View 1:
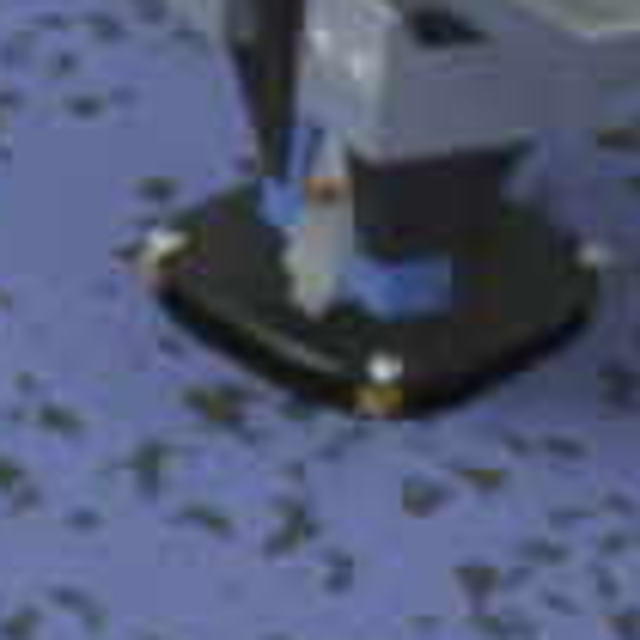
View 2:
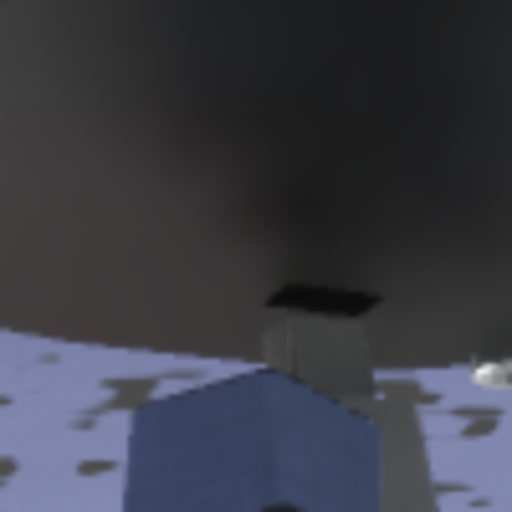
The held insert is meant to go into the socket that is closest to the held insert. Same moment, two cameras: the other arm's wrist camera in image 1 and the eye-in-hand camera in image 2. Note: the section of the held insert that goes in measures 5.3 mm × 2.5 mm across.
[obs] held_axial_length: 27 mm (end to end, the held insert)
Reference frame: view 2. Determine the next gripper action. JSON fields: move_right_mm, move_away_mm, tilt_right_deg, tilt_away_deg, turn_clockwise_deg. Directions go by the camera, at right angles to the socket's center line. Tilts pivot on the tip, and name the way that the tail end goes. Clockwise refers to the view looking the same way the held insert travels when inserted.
{"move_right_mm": 0.8, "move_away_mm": -1.2, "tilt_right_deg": -6, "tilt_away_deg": -4, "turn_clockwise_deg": -9}
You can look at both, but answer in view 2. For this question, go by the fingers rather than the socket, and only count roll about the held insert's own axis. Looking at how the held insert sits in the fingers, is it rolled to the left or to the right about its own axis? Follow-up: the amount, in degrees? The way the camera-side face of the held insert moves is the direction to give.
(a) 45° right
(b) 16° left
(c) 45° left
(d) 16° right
b
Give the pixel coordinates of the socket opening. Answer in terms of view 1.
(315, 308)
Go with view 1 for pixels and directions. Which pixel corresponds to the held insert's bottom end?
(309, 306)
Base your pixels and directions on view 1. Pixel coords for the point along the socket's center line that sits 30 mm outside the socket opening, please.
(364, 98)
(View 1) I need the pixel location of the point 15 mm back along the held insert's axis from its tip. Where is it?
(344, 211)
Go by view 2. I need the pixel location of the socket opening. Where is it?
(324, 300)
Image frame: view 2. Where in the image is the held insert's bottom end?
(312, 326)
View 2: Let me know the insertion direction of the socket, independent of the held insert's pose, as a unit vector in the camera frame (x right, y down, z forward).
[-0.08, -0.80, 0.59]
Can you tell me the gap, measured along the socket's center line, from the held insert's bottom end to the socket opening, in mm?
0.9 mm
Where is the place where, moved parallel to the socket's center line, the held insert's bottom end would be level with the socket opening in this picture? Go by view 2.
(310, 309)
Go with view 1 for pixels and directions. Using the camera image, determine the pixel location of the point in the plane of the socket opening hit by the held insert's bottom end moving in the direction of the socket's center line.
(307, 312)
